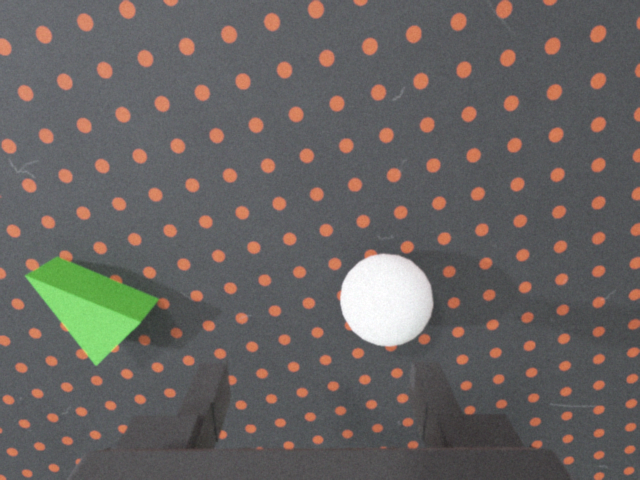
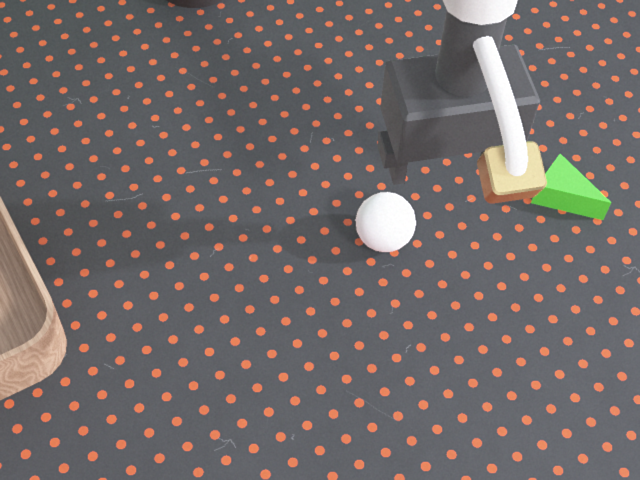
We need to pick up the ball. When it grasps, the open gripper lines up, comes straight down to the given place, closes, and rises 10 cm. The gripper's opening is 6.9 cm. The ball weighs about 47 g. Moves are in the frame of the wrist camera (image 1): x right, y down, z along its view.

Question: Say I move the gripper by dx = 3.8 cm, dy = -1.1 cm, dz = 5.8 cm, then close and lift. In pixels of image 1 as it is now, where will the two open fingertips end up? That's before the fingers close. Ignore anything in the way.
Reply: [327, 319] and [455, 319]

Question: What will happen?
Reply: It slips out of the fingers as they lift.

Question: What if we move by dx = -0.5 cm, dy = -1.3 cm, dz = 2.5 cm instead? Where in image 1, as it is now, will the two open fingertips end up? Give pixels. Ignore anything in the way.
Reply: [231, 329] and [385, 328]

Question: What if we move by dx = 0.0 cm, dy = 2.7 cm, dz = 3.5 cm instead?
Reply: [246, 410] and [392, 409]
